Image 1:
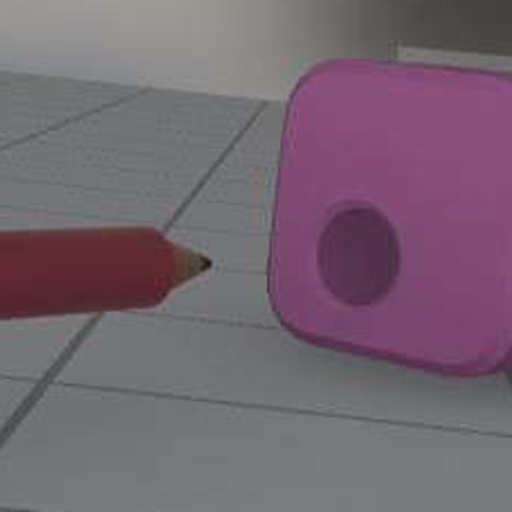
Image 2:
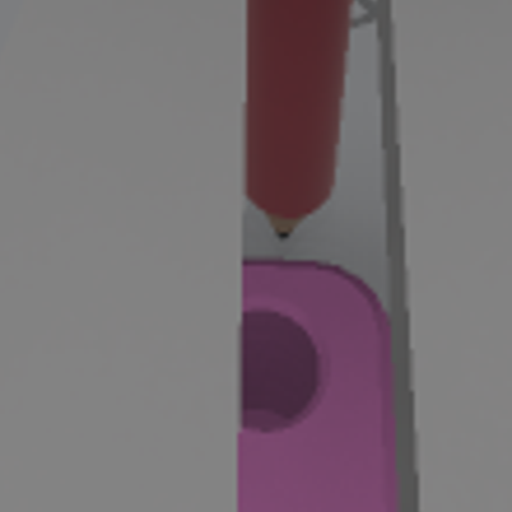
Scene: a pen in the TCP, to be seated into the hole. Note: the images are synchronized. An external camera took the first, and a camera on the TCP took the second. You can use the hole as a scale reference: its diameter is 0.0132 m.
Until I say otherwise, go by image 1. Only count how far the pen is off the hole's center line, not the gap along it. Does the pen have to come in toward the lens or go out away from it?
in
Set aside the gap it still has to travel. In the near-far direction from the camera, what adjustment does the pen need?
Move it nearer the camera.
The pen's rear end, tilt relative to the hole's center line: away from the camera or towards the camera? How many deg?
0.1° towards
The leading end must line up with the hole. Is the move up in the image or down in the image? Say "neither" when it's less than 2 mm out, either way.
neither
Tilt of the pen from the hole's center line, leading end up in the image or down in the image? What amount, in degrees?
0.1° down
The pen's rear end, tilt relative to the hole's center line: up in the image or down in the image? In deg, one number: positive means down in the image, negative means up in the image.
-0.1
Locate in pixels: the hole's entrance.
(352, 257)
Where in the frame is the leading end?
(209, 263)
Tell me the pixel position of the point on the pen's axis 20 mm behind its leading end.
(102, 269)
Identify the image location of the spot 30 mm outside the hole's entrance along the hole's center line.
(214, 266)
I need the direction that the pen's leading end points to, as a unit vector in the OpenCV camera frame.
[0.63, -0.13, 0.77]
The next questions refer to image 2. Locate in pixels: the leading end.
(282, 235)
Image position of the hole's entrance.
(263, 361)
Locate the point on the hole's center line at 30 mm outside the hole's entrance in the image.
(271, 230)
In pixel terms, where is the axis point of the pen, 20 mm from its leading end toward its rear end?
(289, 131)
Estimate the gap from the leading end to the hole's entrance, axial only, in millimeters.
29
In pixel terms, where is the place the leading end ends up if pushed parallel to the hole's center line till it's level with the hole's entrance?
(273, 363)
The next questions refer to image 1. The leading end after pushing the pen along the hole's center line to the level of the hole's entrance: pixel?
(344, 254)
